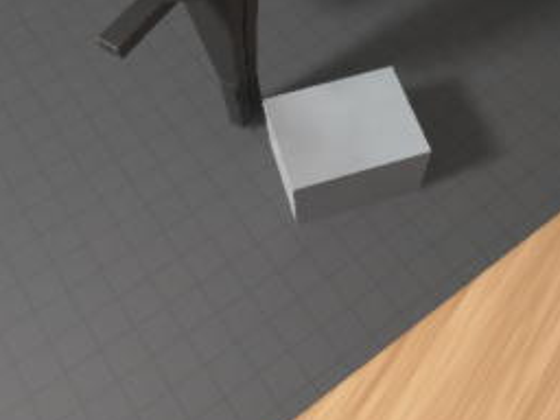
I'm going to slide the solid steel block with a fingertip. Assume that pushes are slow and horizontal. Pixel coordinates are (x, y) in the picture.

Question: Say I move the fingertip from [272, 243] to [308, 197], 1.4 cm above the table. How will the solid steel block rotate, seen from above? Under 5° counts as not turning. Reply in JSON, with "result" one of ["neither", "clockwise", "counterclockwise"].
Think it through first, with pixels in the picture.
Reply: In the picture, it goes mostly up.
The center of mass is at [344, 146]. Projected to the push's height, it's at [343, 153].
The push's line passes through the center of mass.
Pushing up, through the center of mass, slides it with almost no turn.
Answer: {"result": "neither"}
